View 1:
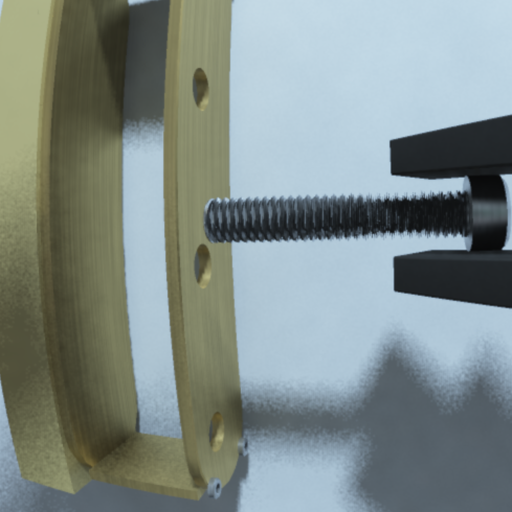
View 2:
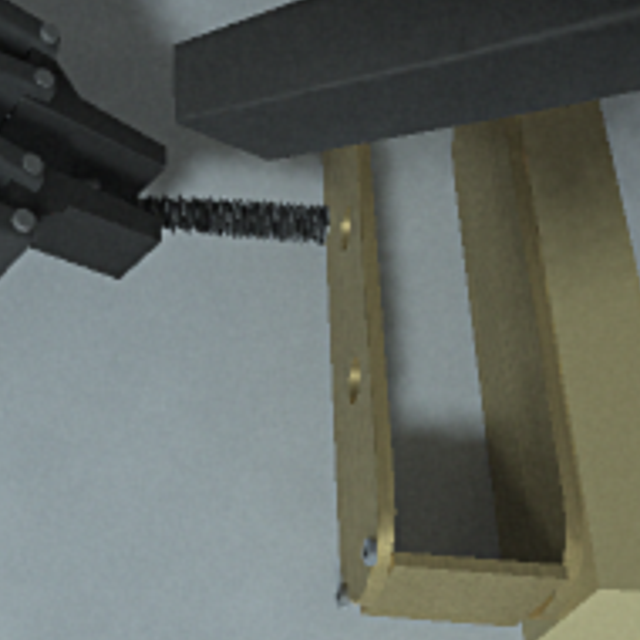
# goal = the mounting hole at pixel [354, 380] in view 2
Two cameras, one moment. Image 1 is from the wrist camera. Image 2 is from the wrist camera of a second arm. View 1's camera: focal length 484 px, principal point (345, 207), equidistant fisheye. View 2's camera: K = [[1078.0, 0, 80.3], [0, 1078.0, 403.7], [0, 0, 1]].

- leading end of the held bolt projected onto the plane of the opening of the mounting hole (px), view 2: (361, 227)
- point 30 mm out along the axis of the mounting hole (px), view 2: (224, 371)

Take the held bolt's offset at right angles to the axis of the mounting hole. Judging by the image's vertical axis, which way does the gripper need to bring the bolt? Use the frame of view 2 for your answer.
Down

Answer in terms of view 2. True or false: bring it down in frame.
True
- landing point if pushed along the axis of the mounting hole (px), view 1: (176, 221)
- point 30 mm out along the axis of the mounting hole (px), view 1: (316, 78)
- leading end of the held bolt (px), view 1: (210, 220)

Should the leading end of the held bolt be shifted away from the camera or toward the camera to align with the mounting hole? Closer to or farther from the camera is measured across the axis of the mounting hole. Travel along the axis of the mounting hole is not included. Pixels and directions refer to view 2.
toward

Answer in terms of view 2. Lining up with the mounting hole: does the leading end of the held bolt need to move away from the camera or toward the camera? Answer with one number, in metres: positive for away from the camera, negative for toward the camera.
-0.0086
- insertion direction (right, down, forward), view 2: [1.00, 0.07, -0.03]
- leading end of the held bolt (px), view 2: (326, 225)
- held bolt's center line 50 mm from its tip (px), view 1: (446, 214)
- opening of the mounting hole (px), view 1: (201, 89)
